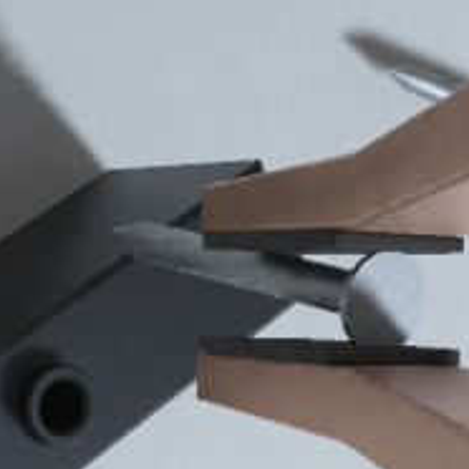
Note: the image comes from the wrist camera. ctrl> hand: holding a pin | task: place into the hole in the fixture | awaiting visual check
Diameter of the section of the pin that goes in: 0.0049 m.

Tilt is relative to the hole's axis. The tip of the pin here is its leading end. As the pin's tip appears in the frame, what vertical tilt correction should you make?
Tip tilted down

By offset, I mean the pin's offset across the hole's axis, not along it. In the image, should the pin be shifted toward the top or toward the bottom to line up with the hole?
Toward the bottom

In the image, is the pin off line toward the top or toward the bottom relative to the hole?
Toward the top

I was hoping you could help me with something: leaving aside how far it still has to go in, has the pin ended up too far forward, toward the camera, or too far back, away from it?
back
